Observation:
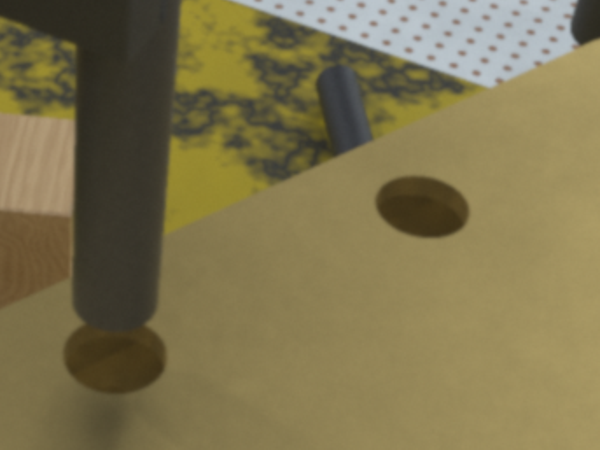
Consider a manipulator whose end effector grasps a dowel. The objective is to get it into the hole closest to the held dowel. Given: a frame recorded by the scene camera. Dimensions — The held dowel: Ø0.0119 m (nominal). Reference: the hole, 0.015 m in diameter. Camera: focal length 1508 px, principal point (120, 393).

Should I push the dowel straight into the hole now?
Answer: Yes. It's lined up and straight, so push it straight in.
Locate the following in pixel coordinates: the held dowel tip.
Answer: (115, 300)
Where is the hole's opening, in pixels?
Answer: (115, 354)
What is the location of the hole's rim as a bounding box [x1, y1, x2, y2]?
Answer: [62, 317, 167, 394]
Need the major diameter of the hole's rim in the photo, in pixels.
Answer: 105 px
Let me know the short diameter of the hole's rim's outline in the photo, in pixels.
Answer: 76 px
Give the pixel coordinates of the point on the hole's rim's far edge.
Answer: (116, 317)
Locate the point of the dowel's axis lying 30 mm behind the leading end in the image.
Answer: (123, 125)
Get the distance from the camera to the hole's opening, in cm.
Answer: 21.5 cm
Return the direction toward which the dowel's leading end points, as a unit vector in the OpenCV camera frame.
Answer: [-0.04, 0.66, 0.75]
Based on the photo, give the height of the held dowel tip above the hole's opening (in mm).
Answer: 12 mm
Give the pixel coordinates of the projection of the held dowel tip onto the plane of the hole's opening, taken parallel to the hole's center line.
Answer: (112, 358)
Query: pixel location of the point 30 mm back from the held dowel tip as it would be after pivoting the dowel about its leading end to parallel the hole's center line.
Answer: (123, 125)
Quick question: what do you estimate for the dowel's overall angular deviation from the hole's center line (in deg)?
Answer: 0°
